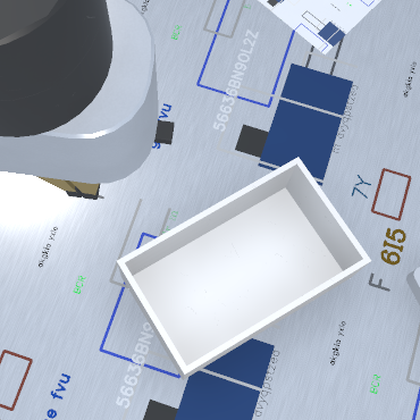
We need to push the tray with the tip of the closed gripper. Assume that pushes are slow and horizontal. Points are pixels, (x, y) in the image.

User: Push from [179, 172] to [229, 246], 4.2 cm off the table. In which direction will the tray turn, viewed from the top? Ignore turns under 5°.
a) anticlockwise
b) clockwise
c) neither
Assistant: c
